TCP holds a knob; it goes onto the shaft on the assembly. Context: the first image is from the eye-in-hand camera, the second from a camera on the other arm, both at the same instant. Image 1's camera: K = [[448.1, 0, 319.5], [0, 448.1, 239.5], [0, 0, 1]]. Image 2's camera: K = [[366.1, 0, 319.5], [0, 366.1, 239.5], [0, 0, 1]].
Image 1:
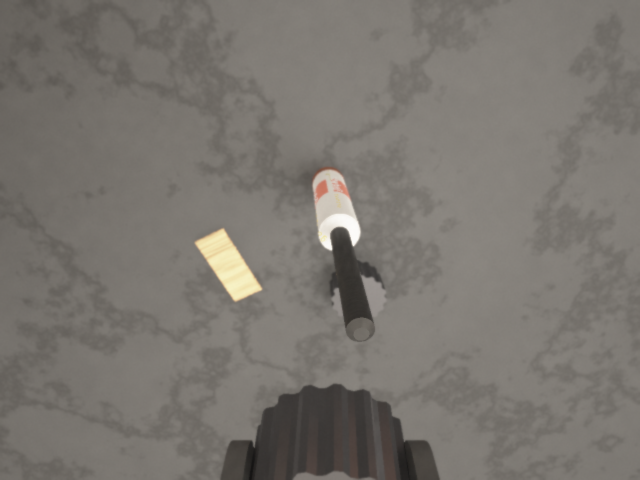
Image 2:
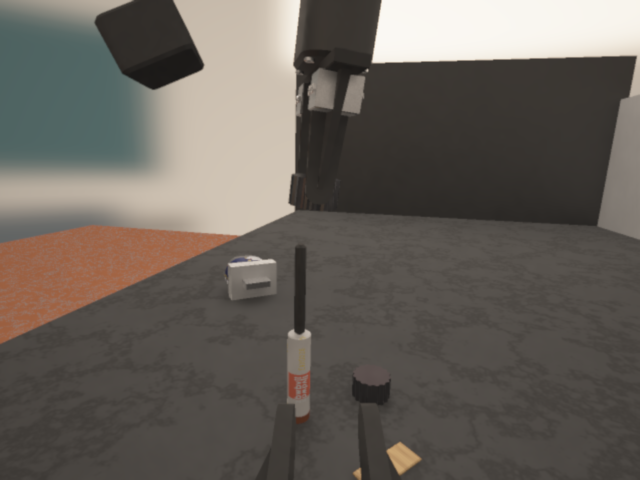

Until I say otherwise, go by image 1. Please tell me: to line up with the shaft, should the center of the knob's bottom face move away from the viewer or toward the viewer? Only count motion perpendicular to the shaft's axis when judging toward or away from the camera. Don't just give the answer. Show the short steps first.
Image 1: leading end at (329, 433), shaft at (361, 334)
Image 2: leading end at (312, 206), shaft at (300, 244)
Let g be the gap along the axis, d the offset away from image 1's camera, and s the offset to the right in image 1
s ≈ -10.0 mm
In image 1 it looks 17.4 mm out along the axis: 0.61 g + 0.79 d + 0.06 s = 17.4
In image 2 it looks 22.2 mm out along the axis: 0.98 g + 0.06 d + 0.21 s = 22.2
Solving: g = 24.6 mm, d = 3.8 mm
So: Toward
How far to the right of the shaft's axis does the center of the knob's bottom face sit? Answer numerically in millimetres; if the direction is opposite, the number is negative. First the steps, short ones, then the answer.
Leading end at (329, 433), shaft at (361, 334)
Gap along the axis ≈ 24.6 mm
Pushed straight on, it lands at (322, 352)
Its miss has a component of 41.0 px to the left
Scale that way ≈ 4.1 px/mm
Offset = 41.0 / 4.1 = 10.0 mm
So: -10.0
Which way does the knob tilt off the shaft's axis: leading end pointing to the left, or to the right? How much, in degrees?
Right, 5 degrees
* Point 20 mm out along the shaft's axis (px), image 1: (374, 395)
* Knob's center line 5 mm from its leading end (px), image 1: (329, 457)
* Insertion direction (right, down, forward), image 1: [-0.05, -0.42, 0.90]
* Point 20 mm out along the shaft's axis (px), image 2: (301, 211)
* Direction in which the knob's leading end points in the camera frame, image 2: [-0.13, 0.96, 0.26]
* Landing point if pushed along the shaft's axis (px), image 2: (311, 247)
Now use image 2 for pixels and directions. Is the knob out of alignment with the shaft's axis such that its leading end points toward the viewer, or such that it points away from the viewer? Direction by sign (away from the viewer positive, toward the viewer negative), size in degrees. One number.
3
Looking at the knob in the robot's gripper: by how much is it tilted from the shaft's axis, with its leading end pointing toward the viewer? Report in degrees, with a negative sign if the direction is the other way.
-3
